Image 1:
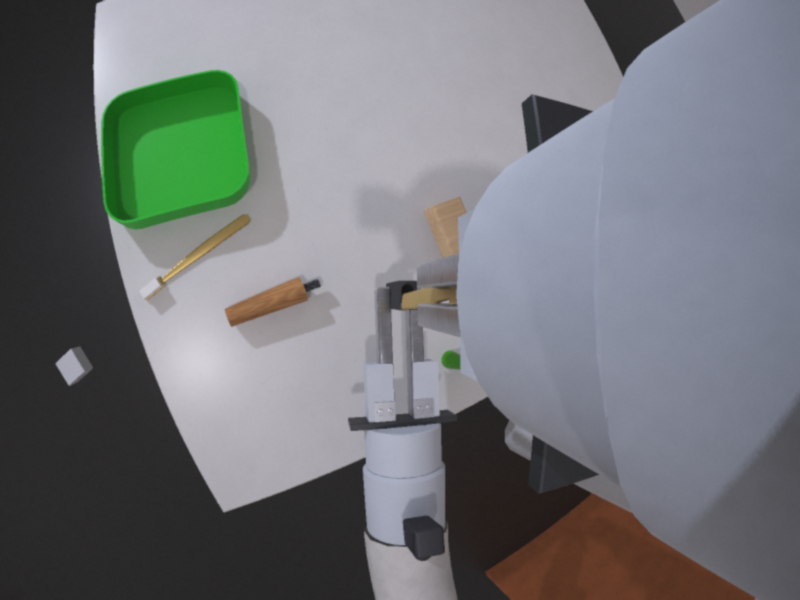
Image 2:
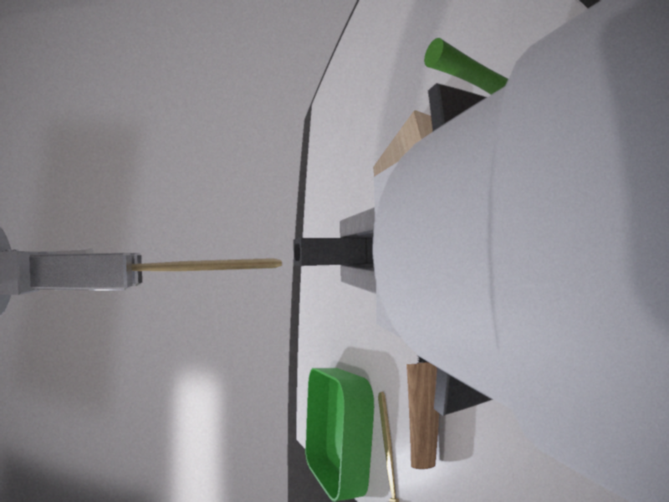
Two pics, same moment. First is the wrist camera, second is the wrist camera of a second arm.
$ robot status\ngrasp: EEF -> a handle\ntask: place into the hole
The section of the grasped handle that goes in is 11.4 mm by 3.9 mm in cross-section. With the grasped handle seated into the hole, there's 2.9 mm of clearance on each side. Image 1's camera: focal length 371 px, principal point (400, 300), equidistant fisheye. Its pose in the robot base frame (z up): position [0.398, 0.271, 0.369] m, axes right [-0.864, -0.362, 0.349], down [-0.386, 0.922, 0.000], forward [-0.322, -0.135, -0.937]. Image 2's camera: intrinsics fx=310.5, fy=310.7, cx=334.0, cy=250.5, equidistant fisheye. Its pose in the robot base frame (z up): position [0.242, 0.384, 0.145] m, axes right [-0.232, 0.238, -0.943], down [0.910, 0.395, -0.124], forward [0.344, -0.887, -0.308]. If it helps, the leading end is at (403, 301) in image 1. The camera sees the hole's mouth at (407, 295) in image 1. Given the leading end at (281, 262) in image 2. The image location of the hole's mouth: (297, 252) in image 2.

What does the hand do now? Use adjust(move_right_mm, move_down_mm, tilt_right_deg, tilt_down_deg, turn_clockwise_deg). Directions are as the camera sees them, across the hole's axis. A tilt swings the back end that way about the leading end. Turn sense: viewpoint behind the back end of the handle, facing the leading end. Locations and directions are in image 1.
adjust(5.4, -4.8, 1, 3, -9)
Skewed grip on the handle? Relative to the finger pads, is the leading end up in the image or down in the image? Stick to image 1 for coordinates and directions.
down
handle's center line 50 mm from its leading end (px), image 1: (421, 298)
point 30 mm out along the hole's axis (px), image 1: (418, 294)
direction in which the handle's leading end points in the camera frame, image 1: [-0.20, 0.04, 0.98]
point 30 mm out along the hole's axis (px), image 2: (242, 253)
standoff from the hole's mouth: 9 mm
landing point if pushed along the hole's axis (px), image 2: (299, 262)
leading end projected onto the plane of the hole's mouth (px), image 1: (400, 301)
